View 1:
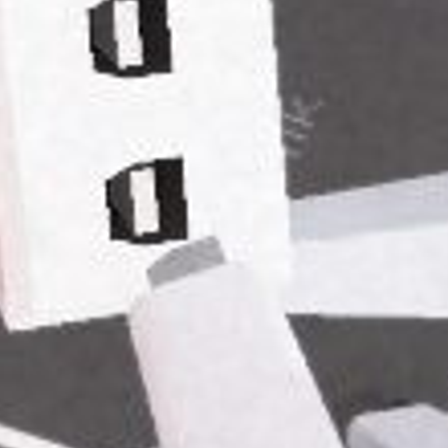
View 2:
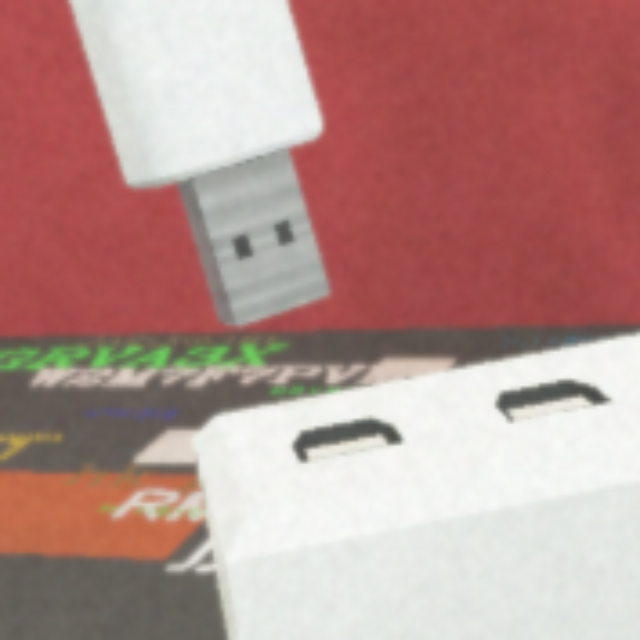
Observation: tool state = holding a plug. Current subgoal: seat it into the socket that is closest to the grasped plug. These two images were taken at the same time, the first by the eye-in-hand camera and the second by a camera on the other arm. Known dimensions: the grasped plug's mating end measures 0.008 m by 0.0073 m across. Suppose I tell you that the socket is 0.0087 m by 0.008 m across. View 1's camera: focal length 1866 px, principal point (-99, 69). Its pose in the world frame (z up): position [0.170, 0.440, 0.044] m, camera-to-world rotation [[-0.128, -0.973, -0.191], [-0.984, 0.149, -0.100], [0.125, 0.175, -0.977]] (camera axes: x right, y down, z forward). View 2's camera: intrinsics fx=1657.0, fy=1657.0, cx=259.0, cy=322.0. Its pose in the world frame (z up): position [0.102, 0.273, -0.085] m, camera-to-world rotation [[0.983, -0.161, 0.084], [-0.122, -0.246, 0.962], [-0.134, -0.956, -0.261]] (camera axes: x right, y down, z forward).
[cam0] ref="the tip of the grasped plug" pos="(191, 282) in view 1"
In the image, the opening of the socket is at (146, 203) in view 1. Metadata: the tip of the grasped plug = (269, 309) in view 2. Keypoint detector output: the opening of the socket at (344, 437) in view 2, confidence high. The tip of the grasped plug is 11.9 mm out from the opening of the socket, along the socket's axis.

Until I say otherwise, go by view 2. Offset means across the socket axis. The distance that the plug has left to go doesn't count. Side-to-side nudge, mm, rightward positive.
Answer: 4 mm
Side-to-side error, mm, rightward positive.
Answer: -4 mm
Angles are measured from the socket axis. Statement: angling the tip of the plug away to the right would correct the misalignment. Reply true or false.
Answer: false
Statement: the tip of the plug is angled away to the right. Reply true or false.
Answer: true
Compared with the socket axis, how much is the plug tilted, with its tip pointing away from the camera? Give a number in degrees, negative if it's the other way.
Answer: -7
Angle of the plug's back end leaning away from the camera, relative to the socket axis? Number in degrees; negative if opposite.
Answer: +7
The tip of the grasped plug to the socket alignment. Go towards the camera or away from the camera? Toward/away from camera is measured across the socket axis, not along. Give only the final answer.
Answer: Away
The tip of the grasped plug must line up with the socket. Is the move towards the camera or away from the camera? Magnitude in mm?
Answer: 1 mm away
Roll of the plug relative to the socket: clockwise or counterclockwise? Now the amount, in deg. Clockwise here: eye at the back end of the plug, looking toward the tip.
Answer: 14° counterclockwise
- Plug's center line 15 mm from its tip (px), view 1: (218, 358)
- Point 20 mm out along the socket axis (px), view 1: (203, 264)
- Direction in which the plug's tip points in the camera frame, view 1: [-0.01, -0.33, 0.94]
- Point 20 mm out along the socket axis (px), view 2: (307, 198)
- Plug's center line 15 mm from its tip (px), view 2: (214, 125)
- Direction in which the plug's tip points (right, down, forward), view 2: [0.29, 0.95, 0.14]
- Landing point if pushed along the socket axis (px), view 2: (292, 451)
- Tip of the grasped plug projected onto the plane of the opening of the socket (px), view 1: (158, 244)
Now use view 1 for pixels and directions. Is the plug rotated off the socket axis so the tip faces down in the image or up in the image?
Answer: Up
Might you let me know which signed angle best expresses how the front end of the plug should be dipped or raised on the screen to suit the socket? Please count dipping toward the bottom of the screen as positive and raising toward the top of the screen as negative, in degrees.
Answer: +7°
